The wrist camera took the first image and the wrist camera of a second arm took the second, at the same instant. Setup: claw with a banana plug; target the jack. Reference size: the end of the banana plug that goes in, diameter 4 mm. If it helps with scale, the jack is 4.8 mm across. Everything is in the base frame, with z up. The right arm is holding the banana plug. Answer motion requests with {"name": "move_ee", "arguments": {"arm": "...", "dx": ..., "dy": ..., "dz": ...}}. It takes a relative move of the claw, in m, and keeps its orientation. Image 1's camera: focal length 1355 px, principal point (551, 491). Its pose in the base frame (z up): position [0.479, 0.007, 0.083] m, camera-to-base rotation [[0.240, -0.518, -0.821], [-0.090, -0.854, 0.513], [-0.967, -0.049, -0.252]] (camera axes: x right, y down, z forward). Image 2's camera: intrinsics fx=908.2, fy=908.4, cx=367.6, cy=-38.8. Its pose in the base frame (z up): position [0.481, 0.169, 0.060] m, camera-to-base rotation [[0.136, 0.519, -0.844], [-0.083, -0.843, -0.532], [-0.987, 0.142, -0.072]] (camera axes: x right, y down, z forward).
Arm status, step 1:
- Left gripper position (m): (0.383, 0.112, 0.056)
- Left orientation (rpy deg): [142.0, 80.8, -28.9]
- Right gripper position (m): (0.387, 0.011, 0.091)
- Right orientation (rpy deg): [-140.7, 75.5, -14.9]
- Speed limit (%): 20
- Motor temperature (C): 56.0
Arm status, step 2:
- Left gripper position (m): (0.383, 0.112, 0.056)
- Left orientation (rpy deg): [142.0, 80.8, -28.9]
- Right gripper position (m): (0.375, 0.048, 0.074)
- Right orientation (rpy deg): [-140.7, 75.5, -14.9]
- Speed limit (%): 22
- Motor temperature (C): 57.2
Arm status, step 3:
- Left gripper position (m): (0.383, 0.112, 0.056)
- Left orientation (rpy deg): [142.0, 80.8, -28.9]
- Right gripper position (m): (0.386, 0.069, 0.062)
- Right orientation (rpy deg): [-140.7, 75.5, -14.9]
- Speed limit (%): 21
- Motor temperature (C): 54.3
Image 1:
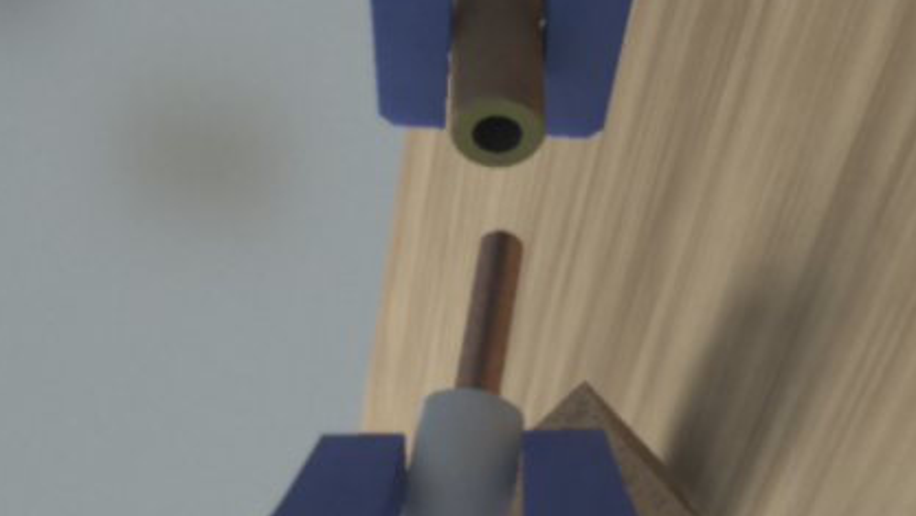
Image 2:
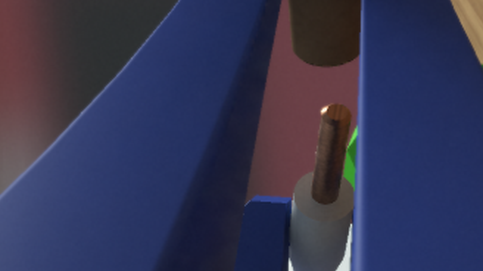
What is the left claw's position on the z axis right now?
0.056 m
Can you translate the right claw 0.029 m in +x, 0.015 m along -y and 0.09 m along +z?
{"name": "move_ee", "arguments": {"arm": "right", "dx": 0.029, "dy": -0.015, "dz": 0.090}}
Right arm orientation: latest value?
[-140.7, 75.5, -14.9]
